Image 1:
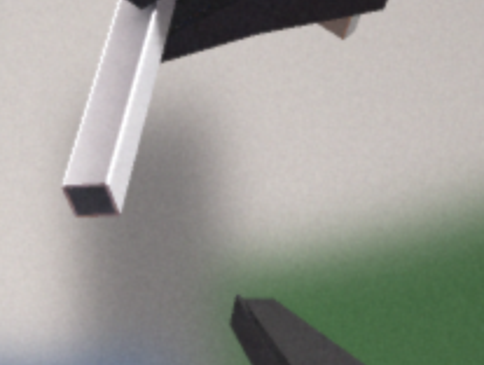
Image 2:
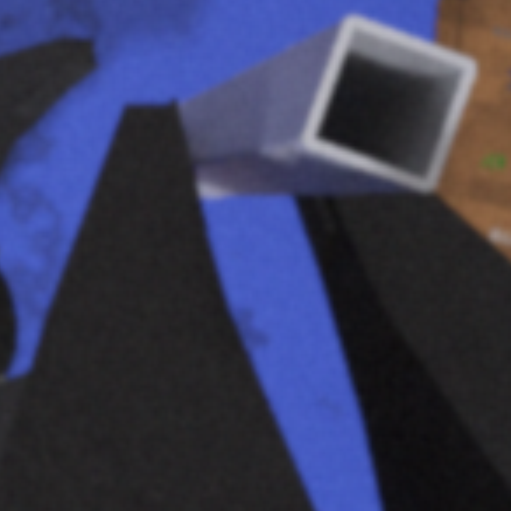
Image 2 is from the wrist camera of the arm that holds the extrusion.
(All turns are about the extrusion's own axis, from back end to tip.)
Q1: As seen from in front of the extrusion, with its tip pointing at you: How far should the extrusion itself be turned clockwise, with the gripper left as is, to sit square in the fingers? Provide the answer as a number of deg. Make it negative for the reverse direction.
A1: 20.6
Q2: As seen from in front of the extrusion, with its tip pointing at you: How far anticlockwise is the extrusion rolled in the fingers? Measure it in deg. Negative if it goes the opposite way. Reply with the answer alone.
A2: 20.6
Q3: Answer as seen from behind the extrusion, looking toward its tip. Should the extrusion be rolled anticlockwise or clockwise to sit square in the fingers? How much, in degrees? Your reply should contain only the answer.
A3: 20.6 degrees anticlockwise
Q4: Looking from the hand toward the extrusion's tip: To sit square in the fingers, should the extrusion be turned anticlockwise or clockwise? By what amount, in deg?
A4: 20.6 degrees anticlockwise
